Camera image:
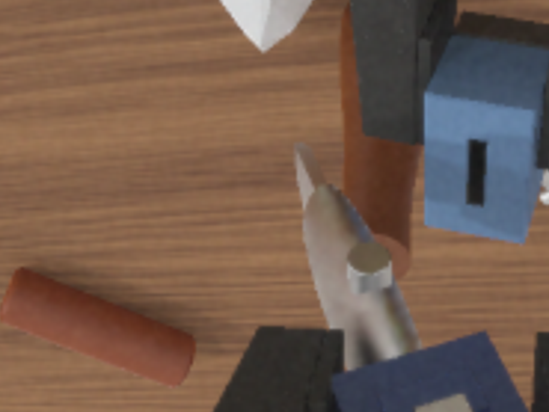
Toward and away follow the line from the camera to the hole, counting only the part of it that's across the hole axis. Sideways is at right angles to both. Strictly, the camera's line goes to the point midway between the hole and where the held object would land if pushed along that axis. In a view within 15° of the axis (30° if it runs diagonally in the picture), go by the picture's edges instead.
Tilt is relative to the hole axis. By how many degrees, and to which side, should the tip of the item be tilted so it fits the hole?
34° to the right

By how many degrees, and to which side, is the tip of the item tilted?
34° to the left

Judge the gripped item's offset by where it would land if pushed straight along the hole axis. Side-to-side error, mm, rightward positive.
-25.1 mm
